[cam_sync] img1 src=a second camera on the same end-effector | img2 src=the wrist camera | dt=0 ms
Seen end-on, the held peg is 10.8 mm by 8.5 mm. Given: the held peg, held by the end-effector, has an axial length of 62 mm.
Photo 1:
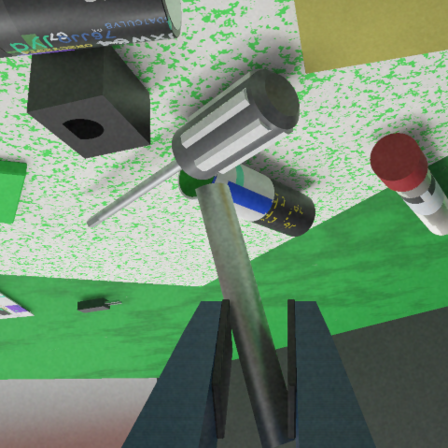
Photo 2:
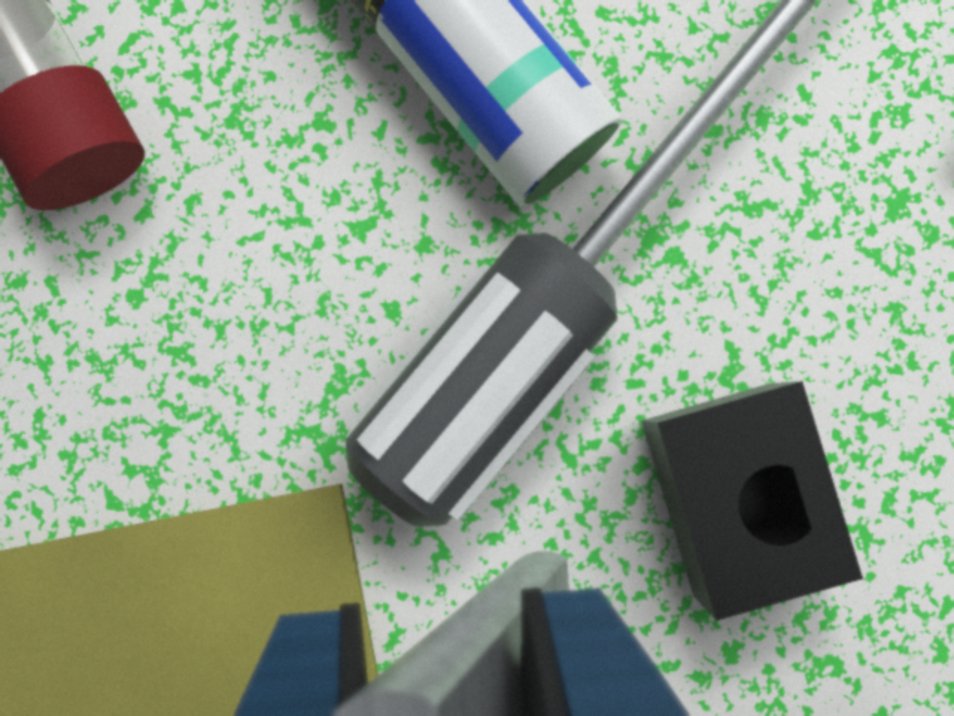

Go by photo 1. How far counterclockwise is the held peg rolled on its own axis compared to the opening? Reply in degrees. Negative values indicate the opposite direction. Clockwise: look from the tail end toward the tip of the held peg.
-12.2

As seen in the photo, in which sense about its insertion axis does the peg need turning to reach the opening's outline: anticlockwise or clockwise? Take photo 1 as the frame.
anticlockwise

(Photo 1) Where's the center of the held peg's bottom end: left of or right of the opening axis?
right

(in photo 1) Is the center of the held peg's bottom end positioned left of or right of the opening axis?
right

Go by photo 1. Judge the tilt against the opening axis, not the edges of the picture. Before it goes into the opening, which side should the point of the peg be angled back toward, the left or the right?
It should be angled back toward the right.

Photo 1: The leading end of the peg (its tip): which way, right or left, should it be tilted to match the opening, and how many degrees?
Right, 10.4°

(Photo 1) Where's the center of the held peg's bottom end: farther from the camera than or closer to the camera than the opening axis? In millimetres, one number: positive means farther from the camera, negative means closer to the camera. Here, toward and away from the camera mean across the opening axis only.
-13

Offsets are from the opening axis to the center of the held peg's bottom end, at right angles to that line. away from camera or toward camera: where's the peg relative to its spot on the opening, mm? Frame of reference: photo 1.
toward camera, 13 mm
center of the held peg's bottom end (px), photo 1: (209, 192)
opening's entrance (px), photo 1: (82, 129)
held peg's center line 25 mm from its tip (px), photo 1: (233, 283)
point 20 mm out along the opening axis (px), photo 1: (79, 193)
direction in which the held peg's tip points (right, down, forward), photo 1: [-0.29, -0.87, 0.40]
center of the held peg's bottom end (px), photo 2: (544, 595)
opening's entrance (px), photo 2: (779, 505)
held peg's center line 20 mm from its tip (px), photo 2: (514, 631)
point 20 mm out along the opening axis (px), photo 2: (820, 521)
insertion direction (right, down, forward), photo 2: [0.03, 0.04, 1.00]
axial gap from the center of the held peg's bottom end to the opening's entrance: 27 mm
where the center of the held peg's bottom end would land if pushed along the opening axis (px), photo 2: (538, 561)
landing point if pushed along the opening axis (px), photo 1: (203, 106)
